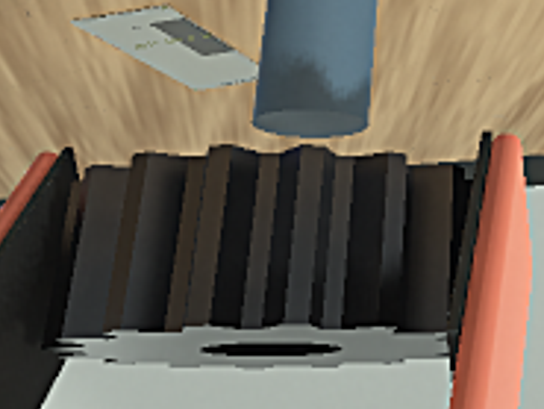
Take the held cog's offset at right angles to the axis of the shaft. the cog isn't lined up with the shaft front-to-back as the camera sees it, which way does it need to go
back, away from the camera

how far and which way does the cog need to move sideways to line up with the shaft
1.8 mm right

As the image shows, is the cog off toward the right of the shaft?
No
